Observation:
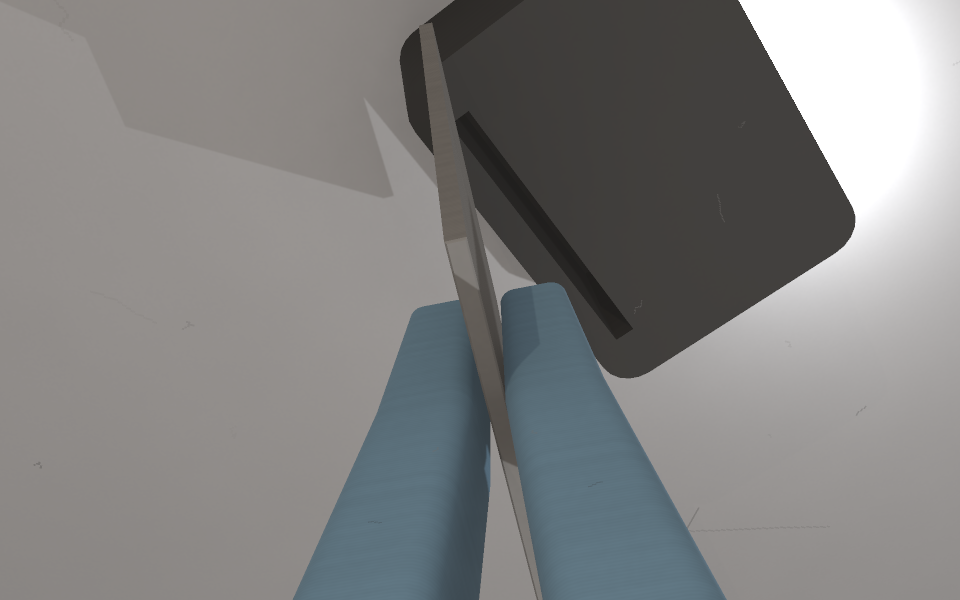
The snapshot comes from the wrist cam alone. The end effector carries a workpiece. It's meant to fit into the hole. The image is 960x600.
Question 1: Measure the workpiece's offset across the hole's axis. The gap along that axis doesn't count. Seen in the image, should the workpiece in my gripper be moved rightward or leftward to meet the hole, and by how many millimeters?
Rightward, 11 mm
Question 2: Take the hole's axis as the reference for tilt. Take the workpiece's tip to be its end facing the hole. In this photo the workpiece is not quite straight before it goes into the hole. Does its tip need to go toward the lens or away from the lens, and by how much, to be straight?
Away from the lens, 3°
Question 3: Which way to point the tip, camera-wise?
Away from the camera.
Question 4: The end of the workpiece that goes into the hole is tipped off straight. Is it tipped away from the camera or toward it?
toward
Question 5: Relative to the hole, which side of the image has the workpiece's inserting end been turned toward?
Right
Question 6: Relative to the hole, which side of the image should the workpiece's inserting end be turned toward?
Left
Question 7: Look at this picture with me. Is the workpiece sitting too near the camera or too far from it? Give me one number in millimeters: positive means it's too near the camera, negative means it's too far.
+17 mm
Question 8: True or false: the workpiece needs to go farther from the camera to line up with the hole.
True
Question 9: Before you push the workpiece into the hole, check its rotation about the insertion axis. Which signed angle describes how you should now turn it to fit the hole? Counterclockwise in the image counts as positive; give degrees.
+24°
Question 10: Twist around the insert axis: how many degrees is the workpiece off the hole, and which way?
24°, clockwise
